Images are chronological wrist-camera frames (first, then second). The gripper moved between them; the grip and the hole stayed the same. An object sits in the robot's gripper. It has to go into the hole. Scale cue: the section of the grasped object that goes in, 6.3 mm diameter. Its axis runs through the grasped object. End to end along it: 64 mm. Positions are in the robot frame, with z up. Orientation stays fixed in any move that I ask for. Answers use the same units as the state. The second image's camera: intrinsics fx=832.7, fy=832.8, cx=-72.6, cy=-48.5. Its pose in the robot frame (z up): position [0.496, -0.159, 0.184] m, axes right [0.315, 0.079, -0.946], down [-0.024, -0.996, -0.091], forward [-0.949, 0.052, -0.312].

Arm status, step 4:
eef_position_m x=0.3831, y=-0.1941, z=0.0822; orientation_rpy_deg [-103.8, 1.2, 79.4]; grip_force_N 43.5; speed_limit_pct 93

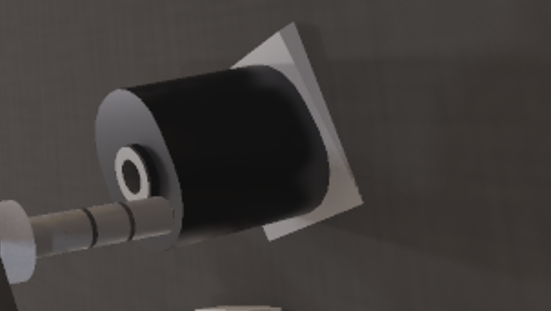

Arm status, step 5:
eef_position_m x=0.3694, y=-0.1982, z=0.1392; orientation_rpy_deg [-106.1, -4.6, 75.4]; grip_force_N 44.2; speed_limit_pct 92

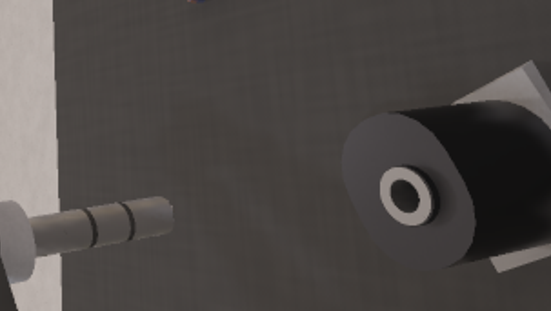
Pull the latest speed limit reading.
92%
